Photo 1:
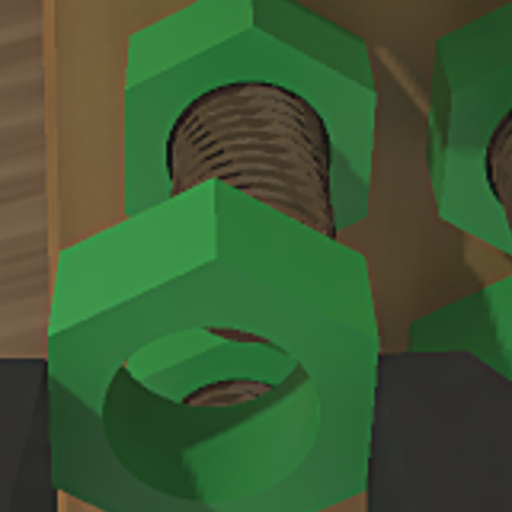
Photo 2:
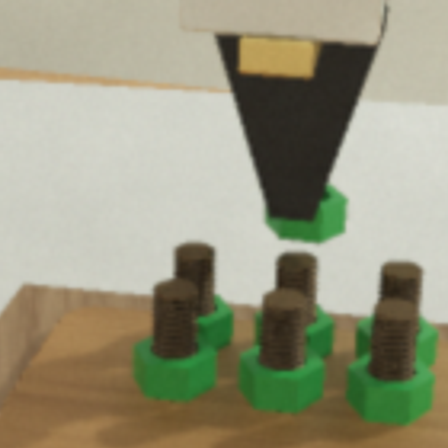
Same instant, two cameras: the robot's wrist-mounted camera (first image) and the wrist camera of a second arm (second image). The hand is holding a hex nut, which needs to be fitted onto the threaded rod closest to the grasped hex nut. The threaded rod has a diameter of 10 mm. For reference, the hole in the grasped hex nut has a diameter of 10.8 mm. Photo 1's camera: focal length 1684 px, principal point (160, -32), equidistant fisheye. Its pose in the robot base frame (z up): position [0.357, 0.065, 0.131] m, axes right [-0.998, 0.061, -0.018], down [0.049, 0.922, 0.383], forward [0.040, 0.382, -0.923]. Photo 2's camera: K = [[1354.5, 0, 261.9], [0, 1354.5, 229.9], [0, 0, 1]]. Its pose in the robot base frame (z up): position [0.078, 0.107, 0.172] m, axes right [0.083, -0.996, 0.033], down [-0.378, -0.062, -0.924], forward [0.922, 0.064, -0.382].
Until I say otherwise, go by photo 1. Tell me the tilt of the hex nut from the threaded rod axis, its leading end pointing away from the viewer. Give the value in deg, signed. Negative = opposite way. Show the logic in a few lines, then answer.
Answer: If it were straight, the hex nut would be seen about 35° from end-on
It's seen about 33° from end-on
Its tail end leans 35 - 33 = 2° toward the viewer, so its leading end points away from the viewer
Answer: 2
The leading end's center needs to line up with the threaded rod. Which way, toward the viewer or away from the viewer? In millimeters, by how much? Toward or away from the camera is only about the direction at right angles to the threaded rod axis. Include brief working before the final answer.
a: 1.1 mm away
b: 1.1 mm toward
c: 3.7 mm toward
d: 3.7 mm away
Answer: Photo 1: leading end at (210, 325), threaded rod at (256, 277)
Photo 2: leading end at (304, 229), threaded rod at (297, 258)
Let g be the gap along the axis, d the offset away from photo 1's camera, and s the offset to the right in photo 1
s ≈ -2.6 mm
In photo 1 it looks 2.4 mm out along the axis: 0.55 g + 0.84 d + 0.02 s = 2.4
In photo 2 it looks 6.7 mm out along the axis: 0.92 g + 0.02 d - 0.4 s = 6.7
Solving: g = 6.2 mm, d = -1.1 mm
Answer: a
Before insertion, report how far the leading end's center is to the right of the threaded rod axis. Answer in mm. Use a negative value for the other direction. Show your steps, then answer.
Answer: Leading end at (210, 325), threaded rod at (256, 277)
Gap along the axis ≈ 6.2 mm
Pushed straight on, it lands at (209, 264)
Its miss has a component of 45.9 px to the left
Scale that way ≈ 17.5 px/mm
Offset = 45.9 / 17.5 = 2.6 mm
Answer: -2.6
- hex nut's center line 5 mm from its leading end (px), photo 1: (210, 378)
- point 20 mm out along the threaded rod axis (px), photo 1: (268, 505)
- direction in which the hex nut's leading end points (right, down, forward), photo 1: [0.02, -0.35, 0.94]
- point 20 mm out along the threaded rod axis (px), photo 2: (301, 174)
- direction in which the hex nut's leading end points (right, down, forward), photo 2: [-0.07, 0.92, 0.38]
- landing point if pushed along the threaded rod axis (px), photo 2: (302, 254)
